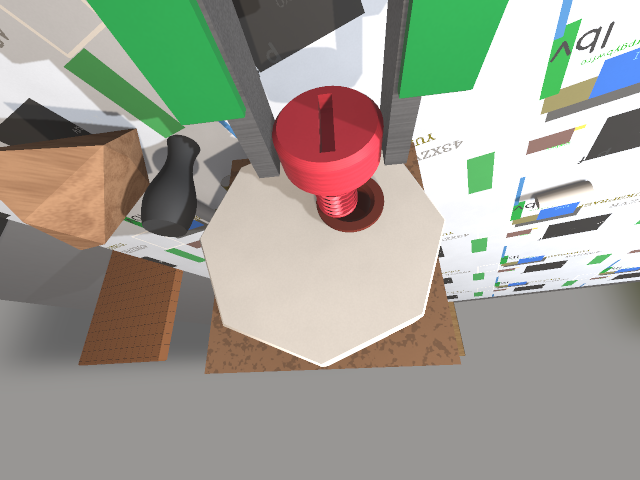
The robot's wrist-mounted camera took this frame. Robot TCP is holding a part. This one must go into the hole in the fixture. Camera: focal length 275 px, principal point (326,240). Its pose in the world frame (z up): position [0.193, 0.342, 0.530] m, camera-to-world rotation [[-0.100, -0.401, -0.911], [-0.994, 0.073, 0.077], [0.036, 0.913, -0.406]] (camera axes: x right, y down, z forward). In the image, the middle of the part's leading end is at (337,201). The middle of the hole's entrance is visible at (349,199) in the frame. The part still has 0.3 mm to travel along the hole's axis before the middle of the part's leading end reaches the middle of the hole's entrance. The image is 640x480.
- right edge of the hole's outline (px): (370,198)
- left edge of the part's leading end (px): (319,202)
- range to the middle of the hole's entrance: 13.8 cm
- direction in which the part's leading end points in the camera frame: [0.11, 0.40, 0.91]
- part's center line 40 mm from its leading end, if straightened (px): (330,142)
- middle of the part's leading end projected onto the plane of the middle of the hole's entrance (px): (337,201)

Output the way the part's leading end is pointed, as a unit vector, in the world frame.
[-1.00, -0.01, 0.00]

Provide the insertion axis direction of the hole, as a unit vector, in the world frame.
[-1.00, 0.00, 0.00]

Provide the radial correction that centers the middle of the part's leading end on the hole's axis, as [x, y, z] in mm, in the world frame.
[0.0, -6.0, -0.2]

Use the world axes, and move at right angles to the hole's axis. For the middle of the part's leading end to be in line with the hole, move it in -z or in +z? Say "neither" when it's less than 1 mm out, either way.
neither
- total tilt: 1 deg
